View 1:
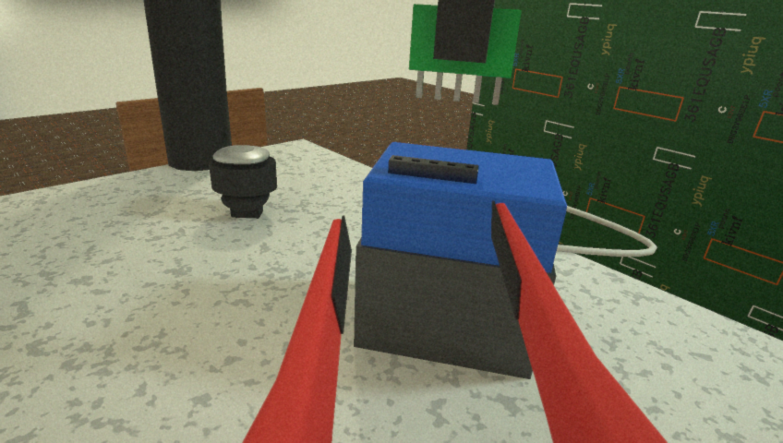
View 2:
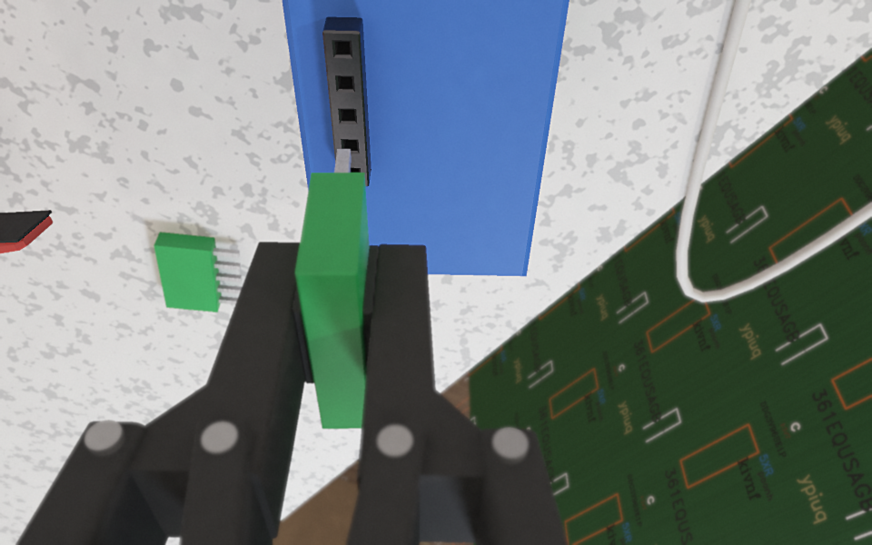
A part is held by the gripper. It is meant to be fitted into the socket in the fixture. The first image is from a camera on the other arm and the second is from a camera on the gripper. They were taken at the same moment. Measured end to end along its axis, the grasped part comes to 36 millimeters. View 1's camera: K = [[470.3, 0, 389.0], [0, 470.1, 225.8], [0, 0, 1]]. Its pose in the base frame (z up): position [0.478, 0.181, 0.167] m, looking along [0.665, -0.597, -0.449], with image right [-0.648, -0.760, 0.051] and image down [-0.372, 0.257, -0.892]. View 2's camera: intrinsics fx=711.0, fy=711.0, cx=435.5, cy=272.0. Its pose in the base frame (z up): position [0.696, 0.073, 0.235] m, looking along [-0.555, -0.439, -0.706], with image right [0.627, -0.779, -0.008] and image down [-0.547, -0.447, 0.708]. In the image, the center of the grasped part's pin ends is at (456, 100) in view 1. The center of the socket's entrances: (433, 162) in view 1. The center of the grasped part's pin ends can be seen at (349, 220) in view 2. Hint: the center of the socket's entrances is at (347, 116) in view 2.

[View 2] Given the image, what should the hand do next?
Move the part 3.8 mm left and 6.1 mm to the near side. Then slide it straight in.
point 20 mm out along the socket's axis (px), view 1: (438, 117)
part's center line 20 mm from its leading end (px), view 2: (343, 292)
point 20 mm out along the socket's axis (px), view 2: (338, 171)
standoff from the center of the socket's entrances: 27.2 mm
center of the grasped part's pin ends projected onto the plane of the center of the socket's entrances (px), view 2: (361, 142)
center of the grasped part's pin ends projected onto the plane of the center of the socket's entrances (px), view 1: (449, 162)
